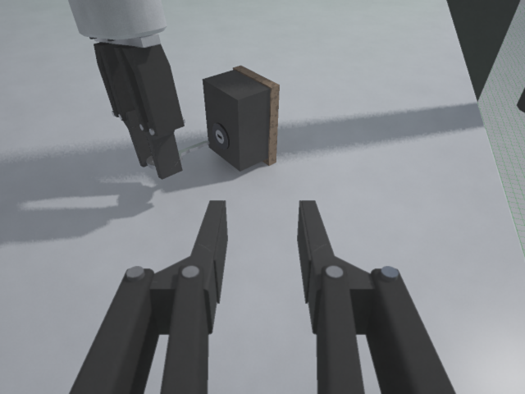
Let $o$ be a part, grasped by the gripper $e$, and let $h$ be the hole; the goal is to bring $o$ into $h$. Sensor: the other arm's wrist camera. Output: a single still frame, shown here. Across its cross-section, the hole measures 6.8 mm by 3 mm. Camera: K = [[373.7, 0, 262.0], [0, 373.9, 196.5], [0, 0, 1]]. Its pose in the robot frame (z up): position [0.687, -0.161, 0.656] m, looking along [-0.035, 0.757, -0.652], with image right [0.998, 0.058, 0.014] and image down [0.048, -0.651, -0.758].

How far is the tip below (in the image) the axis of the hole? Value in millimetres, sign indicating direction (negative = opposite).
0.8
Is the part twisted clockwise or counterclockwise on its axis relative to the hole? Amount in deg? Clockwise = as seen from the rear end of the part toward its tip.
Hard to tell from this view: probably between 27 degrees clockwise and 35 degrees counterclockwise. A closer look or another angle would help.
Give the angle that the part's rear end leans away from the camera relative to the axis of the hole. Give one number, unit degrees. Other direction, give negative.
2
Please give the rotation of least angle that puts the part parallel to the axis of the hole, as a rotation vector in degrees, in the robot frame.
[-1, 1, 2]
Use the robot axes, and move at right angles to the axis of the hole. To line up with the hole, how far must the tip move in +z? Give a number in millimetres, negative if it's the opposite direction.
-0.4
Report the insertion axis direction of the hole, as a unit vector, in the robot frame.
[0.73, 0.68, 0.00]
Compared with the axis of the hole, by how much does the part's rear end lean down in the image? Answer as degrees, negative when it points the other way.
-1
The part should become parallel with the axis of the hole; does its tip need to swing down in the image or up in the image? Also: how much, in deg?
1 degree up
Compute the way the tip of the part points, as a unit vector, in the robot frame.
[0.75, 0.66, 0.01]
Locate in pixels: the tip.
[208, 142]
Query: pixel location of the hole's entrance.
[219, 136]
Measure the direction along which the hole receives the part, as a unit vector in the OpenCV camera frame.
[0.77, -0.41, 0.49]
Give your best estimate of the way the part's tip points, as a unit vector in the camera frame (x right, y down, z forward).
[0.79, -0.40, 0.46]
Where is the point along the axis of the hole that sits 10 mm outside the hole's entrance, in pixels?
[210, 140]
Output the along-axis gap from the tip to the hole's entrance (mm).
12.6
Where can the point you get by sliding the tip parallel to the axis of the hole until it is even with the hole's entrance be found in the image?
[220, 137]
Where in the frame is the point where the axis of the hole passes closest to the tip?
[207, 141]
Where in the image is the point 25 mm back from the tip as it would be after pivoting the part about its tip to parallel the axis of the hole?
[183, 152]
